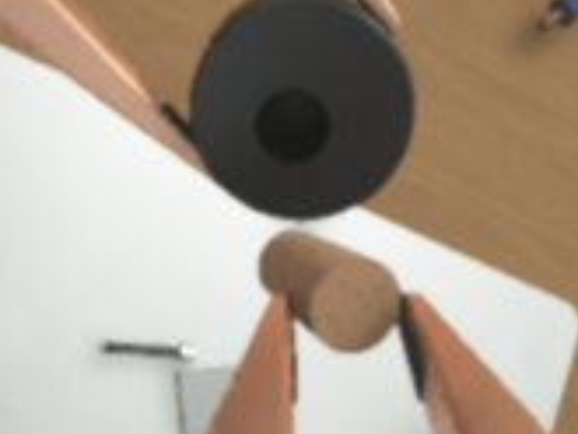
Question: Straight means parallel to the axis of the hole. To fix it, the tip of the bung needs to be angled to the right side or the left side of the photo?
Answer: It needs to be angled to the right side.
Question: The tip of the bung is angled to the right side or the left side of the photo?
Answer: It is angled to the left side.
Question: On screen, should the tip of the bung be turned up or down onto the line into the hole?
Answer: up
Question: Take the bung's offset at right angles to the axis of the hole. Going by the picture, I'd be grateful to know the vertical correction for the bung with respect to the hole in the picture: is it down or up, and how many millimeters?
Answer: Up, 21.2 mm
